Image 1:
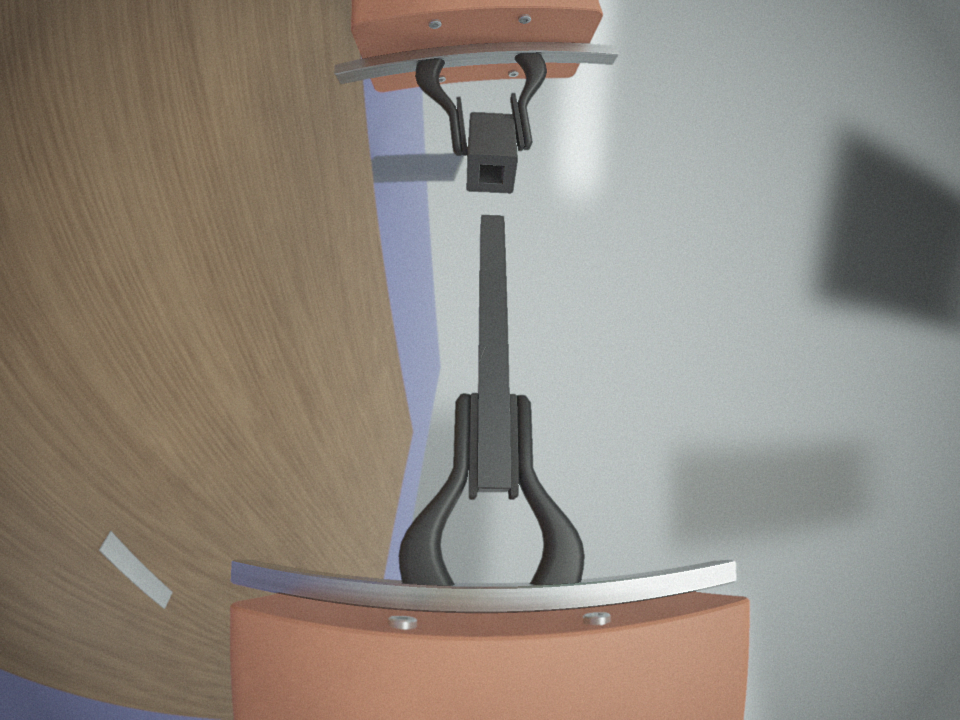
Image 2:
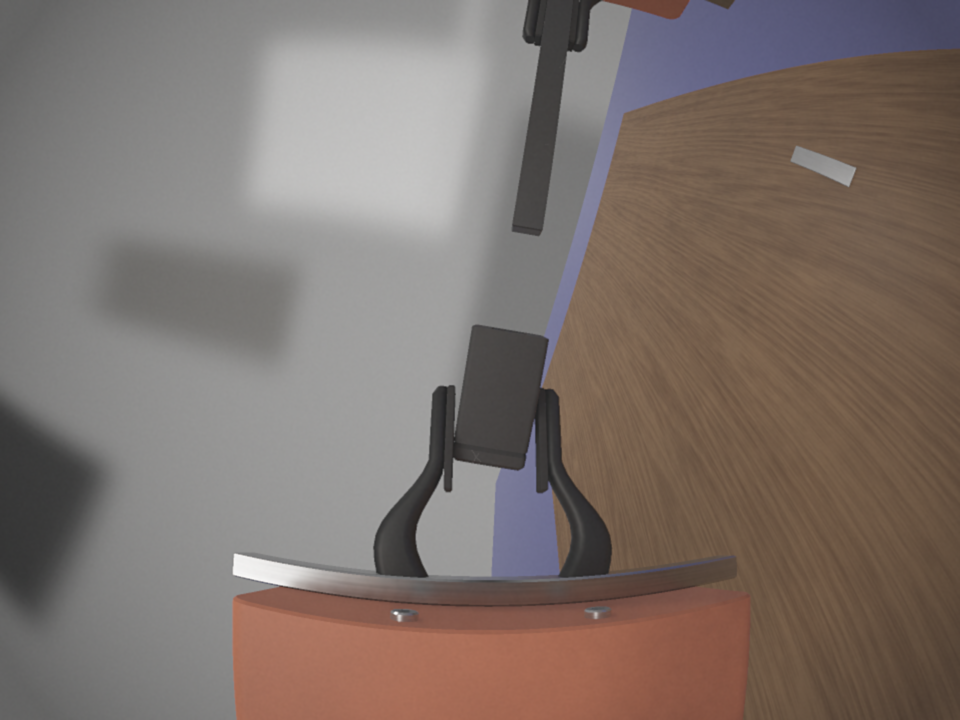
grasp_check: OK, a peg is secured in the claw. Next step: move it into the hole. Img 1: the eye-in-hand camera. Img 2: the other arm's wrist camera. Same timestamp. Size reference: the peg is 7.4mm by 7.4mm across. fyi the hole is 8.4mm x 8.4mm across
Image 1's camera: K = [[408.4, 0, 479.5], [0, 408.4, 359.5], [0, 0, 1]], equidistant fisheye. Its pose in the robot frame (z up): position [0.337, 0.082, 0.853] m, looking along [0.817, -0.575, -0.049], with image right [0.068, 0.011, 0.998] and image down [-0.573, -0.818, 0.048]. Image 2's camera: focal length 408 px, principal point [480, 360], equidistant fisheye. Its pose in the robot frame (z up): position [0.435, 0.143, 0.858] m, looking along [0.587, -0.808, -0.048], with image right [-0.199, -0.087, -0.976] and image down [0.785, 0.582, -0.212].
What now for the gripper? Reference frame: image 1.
It's lined up and straight, so guide it straight in.
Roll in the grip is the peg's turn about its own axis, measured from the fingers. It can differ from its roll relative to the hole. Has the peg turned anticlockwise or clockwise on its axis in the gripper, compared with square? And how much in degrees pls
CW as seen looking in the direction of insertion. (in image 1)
0°
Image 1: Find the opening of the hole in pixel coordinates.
[491, 174]
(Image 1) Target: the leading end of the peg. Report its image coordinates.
[491, 222]
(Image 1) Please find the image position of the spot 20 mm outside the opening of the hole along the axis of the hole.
[491, 211]
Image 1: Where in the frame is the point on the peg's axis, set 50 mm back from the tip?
[493, 364]
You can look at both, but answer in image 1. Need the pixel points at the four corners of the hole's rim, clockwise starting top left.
[480, 165], [504, 166], [501, 184], [479, 182]
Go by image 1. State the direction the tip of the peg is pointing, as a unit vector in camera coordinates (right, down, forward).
[0.01, -0.90, 0.43]
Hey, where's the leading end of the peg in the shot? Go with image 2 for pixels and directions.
[526, 231]
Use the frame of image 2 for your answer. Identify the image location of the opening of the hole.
[509, 331]
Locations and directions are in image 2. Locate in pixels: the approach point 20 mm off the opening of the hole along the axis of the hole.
[523, 250]
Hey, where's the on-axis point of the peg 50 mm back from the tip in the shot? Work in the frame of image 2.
[551, 65]
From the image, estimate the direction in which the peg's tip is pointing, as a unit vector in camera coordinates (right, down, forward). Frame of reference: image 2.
[-0.16, 0.98, 0.12]
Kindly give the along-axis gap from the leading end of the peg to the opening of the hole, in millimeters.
24.9 mm
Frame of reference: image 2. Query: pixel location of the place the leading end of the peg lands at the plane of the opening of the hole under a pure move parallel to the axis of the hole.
[509, 331]
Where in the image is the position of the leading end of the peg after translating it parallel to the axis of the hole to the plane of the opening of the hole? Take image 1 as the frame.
[491, 174]
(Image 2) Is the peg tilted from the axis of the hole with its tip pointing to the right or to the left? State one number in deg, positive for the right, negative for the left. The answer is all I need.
0
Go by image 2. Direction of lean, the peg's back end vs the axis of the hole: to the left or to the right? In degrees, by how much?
0°
